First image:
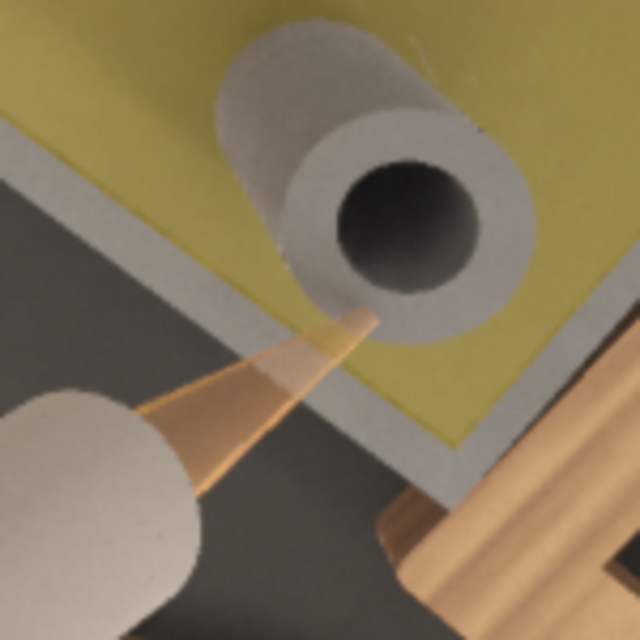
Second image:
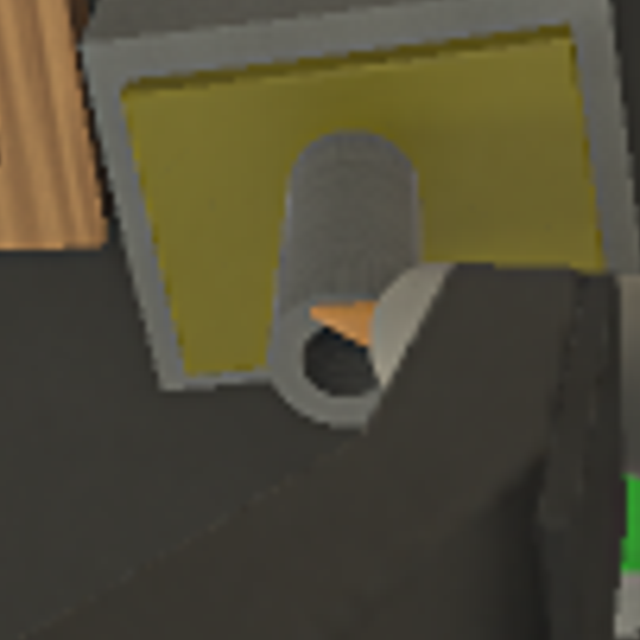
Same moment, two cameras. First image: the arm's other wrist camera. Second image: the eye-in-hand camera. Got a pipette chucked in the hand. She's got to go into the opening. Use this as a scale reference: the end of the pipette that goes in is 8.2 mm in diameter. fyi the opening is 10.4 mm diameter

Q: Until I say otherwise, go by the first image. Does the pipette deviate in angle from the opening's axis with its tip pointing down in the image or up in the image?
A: up
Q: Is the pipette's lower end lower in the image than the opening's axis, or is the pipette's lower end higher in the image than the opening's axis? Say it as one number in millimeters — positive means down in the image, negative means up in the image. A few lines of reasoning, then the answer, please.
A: Tip at [367, 317], opening at [407, 227]
Gap along the axis ≈ 0.6 mm
Pushed straight in, it lands at [366, 315]
Its miss has a component of 89.6 px down in the image
Scale that way ≈ 12.74 px/mm
Offset = 89.6 / 12.74 = 7.0 mm
Final answer: 7.0
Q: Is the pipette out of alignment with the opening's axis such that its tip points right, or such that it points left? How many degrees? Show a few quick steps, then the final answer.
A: Tip at [367, 317]
50 mm back along its center line: [38, 539]
If it were straight, that would be at [520, 551]
The difference has a component of 462.4 px left
At about 17.54 px/mm, that's 462.4 / 17.54 = 26.4 mm
Its rear end leans asin(26.4 / 50) = 32° that way, so its tip points right
Final answer: 32° right
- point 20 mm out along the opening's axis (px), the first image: [462, 294]
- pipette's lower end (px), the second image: [317, 312]
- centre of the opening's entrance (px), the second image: [345, 361]
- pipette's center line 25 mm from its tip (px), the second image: [384, 326]
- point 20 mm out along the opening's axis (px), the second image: [341, 457]
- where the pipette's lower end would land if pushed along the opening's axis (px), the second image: [318, 309]
